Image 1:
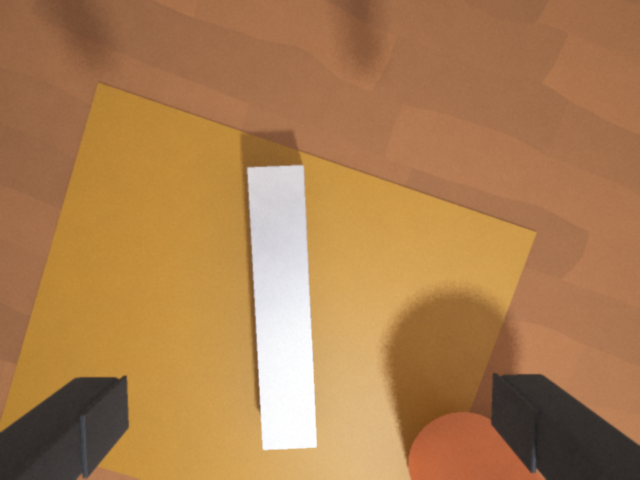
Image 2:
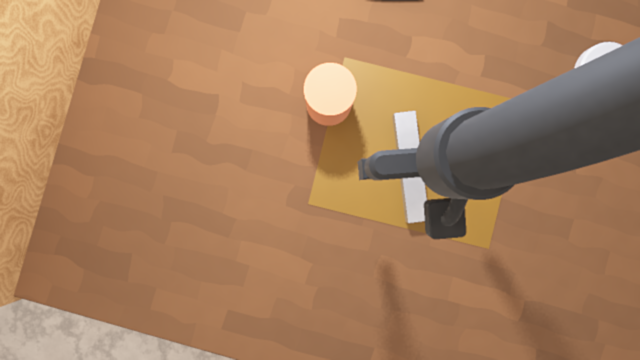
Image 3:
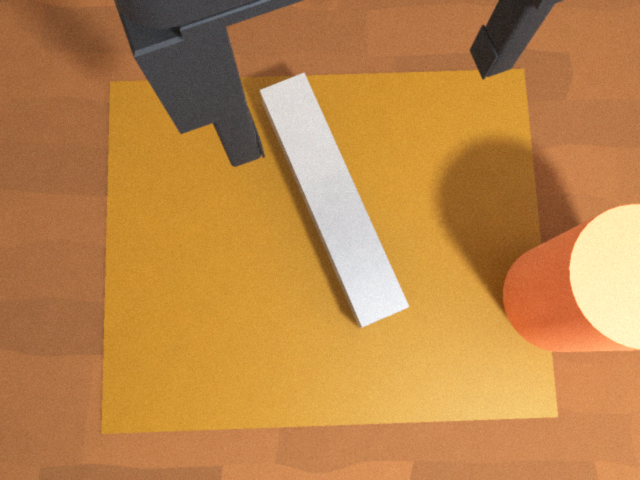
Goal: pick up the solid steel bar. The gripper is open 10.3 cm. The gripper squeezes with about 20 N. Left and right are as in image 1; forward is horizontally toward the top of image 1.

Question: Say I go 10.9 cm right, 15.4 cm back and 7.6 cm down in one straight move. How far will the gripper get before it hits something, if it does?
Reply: About 9.6 cm
